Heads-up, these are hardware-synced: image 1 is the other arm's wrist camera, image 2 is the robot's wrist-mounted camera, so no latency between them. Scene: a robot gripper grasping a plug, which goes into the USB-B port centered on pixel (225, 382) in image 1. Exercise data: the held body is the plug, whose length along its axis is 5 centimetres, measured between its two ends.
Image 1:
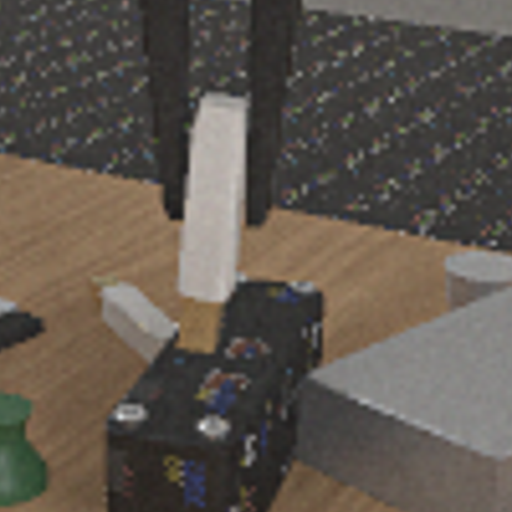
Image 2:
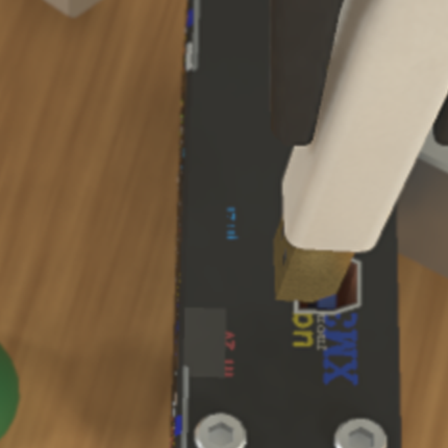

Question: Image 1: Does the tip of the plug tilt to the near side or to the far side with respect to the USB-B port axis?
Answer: Far side
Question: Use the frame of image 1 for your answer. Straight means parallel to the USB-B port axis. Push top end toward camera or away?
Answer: away
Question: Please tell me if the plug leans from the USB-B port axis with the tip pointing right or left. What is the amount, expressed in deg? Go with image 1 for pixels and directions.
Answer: Left, 5°
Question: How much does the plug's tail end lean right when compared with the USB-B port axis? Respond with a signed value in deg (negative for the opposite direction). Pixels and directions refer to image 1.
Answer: 5
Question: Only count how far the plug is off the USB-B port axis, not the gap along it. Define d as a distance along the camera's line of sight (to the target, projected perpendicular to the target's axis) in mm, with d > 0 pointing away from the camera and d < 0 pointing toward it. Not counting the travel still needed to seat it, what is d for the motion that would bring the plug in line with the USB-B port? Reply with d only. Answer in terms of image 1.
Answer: 4.0
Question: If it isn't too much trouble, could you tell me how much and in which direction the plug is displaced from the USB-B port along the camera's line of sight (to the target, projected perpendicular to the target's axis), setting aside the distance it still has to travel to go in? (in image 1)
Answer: 4.0 mm toward the camera
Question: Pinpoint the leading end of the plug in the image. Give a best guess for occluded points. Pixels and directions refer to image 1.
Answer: (199, 344)
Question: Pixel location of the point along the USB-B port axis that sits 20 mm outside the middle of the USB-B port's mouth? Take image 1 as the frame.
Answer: (227, 294)
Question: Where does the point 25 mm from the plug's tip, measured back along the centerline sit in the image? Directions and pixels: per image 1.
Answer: (211, 229)
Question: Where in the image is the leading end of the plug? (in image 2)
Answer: (304, 272)
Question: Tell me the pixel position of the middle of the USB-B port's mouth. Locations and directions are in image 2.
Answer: (327, 282)
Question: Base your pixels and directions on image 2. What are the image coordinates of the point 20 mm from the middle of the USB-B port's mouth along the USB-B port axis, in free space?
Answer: (353, 186)
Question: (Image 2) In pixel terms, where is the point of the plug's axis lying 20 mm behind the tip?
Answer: (346, 168)
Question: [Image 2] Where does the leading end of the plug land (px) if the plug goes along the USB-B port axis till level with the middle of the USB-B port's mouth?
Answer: (293, 318)
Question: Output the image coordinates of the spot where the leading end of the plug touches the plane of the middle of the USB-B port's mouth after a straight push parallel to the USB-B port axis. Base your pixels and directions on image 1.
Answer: (198, 390)
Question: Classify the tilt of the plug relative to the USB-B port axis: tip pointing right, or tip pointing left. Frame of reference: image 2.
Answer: Left
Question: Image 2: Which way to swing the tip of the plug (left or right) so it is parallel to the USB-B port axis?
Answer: Right
